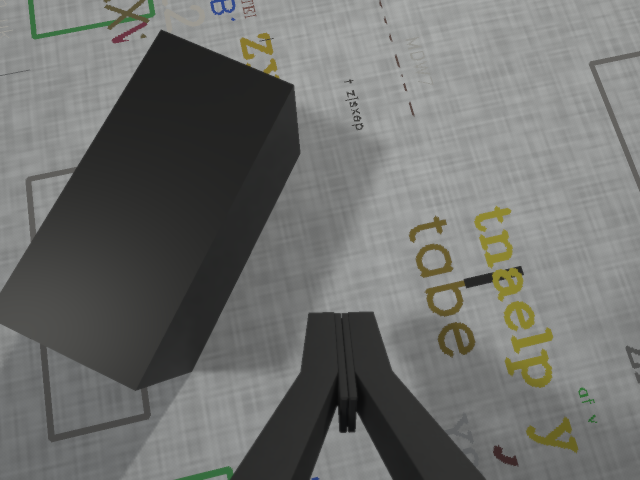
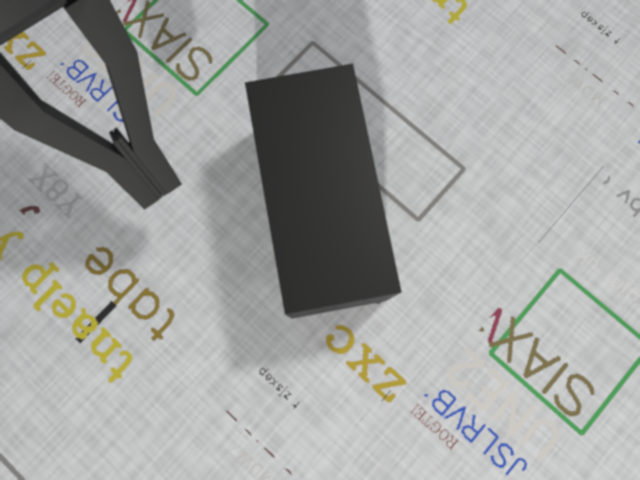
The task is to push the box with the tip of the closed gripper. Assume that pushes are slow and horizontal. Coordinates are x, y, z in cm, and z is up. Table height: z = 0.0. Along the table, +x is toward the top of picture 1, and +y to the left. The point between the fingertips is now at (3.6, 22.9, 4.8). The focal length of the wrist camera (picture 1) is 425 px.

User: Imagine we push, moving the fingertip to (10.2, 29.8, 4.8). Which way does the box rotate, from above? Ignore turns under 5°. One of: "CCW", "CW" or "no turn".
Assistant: CCW

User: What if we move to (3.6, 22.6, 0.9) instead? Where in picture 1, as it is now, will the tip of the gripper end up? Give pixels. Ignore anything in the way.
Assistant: (342, 328)

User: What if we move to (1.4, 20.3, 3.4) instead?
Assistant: (411, 391)

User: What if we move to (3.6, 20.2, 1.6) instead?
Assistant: (402, 328)

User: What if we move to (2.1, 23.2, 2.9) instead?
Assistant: (330, 370)

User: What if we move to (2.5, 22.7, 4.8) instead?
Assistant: (347, 361)

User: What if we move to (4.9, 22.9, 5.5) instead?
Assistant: (341, 285)
